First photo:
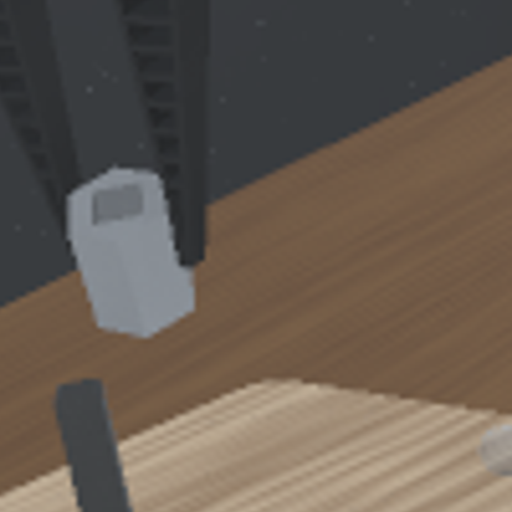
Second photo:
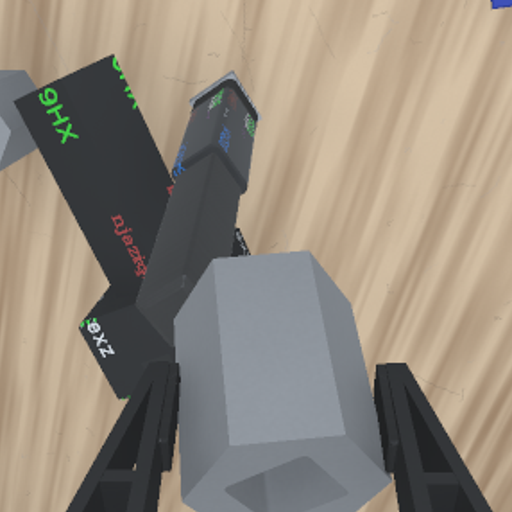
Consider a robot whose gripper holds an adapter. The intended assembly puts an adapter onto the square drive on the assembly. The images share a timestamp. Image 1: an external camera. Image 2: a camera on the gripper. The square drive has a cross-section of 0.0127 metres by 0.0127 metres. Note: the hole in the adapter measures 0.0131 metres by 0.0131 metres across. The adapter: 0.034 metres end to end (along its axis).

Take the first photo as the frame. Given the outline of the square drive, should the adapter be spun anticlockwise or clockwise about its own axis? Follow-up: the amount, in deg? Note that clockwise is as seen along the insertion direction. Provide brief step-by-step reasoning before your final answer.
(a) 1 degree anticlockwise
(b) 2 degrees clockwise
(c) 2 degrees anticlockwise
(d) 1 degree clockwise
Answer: Across its leading end, its midline runs from x=98, y=309 to x=193, y=291
Matched to the square drive, that would run from x=99, y=310 to x=193, y=290
So it's rolled about 2° clockwise
Final answer: c

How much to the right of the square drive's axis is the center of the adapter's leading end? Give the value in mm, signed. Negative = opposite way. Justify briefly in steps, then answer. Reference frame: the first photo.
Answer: Leading end at x=146, y=300, square drive at x=76, y=388
Gap along the axis ≈ 20.3 mm
Pushed straight on, it lands at x=161, y=369
Its miss has a component of 86.7 px to the right
Scale that way ≈ 3.8 px/mm
Offset = 86.7 / 3.8 = 22.8 mm
Final answer: 22.8

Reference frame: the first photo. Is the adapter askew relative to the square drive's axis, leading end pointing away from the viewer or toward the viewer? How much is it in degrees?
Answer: Away, 17 degrees

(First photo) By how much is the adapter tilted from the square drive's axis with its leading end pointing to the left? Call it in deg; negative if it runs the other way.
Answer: -4
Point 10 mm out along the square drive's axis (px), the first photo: x=68, y=355
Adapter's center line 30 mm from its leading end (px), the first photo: x=120, y=214
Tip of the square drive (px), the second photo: x=177, y=316
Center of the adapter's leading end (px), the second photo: x=262, y=310
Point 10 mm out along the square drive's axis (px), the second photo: x=170, y=346
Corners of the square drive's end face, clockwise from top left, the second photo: x=139, y=309, x=182, y=284, x=214, y=324, x=172, y=347
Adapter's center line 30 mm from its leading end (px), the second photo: x=284, y=467
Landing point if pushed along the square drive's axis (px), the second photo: x=267, y=251

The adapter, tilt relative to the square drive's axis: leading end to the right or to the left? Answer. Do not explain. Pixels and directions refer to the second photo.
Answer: Left

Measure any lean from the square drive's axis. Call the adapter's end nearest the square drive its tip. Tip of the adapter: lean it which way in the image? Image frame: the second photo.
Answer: Right

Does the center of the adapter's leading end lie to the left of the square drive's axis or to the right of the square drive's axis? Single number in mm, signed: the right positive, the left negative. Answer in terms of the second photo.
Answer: 14.8

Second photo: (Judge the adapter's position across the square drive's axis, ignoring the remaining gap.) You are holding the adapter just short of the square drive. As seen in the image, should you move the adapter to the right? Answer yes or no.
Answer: No
